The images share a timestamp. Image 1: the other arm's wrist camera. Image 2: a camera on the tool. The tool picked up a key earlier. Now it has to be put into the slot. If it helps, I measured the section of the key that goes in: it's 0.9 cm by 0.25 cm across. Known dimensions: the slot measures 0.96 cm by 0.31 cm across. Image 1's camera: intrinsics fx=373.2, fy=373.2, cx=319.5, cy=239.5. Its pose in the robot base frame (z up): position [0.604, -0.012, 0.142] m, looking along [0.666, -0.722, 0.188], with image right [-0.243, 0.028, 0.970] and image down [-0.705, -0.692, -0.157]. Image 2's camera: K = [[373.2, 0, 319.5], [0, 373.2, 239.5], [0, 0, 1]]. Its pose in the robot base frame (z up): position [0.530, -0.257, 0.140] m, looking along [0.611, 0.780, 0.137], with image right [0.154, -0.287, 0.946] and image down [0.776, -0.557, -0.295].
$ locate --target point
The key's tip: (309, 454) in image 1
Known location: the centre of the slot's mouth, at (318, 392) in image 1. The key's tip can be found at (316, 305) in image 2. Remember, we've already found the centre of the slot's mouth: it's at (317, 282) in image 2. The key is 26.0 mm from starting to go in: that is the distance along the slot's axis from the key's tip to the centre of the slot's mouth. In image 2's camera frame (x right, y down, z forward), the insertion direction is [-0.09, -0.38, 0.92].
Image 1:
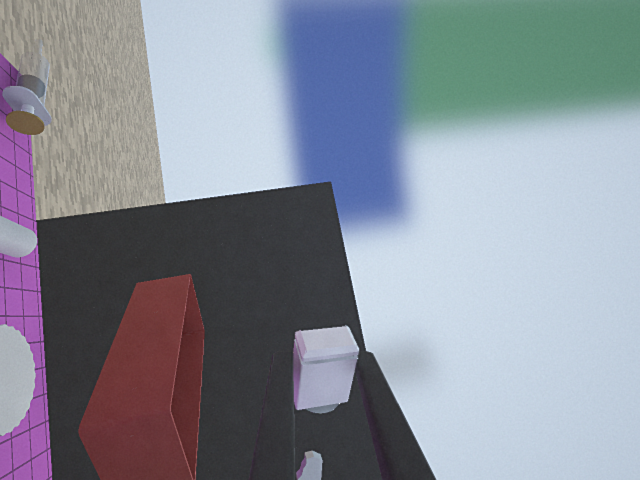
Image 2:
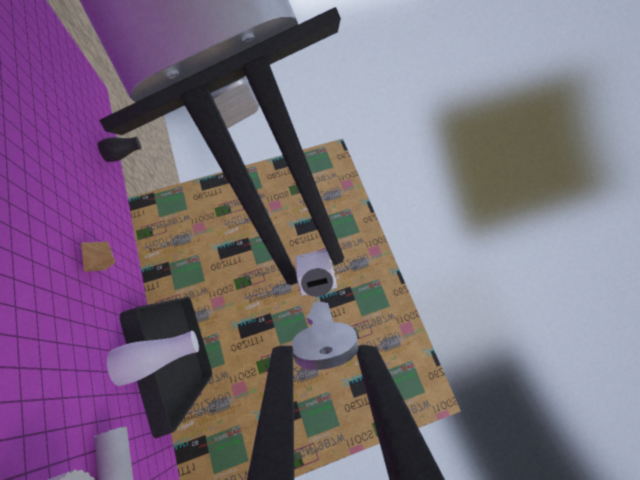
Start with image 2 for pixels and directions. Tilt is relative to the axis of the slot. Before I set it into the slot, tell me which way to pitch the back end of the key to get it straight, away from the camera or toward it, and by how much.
Away from the camera by 7°

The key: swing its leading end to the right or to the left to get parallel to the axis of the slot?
Right

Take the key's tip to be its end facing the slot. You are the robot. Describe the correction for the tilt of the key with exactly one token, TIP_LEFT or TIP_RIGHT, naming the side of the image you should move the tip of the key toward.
TIP_RIGHT

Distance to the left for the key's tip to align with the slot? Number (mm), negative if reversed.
-1.9

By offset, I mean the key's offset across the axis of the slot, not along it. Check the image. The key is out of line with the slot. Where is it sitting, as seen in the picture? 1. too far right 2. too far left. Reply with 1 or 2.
2

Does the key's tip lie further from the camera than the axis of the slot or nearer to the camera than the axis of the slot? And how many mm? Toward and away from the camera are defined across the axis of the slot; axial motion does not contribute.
Nearer, 4.6 mm

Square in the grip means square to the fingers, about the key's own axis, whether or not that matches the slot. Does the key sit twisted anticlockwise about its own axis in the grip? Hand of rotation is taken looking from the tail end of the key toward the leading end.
Yes
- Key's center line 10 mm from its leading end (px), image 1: (308, 473)
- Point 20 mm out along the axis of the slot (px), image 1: (312, 430)
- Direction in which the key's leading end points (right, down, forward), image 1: [0.04, -0.92, -0.40]
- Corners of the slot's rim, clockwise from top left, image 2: (306, 282), (326, 277), (327, 283), (307, 287)
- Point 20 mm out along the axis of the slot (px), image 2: (321, 306)
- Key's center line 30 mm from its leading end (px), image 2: (325, 345)
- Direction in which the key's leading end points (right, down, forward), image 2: [-0.10, -0.26, 0.96]
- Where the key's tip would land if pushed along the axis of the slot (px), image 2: (311, 274)
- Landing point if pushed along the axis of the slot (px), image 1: (317, 406)
